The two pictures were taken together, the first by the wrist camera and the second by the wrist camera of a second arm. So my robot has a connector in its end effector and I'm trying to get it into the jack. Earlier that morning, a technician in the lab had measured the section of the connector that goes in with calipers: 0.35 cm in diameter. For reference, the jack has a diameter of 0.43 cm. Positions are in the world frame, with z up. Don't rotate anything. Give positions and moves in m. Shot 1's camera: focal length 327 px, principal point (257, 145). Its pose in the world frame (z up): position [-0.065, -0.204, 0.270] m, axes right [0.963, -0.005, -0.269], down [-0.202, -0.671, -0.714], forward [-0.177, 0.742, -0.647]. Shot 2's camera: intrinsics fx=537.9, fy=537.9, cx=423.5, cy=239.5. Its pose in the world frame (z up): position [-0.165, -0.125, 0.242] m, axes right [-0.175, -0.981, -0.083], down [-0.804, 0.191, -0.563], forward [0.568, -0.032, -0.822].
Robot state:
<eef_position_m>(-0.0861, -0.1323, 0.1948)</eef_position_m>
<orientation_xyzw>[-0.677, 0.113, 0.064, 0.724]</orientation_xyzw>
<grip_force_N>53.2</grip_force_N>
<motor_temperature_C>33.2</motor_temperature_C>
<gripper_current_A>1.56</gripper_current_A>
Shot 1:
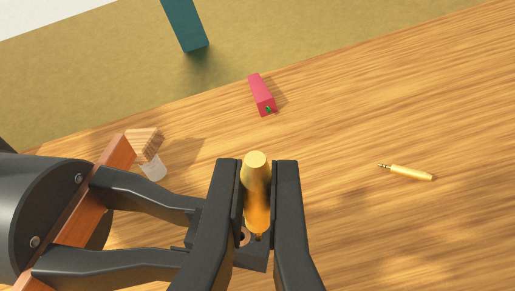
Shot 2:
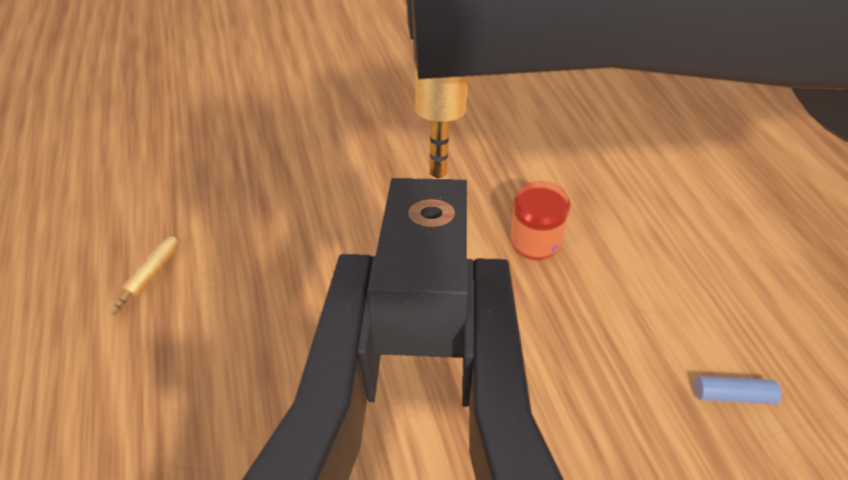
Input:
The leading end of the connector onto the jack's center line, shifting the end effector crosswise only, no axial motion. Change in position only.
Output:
(-0.0071, 0.0025, 0.0024)
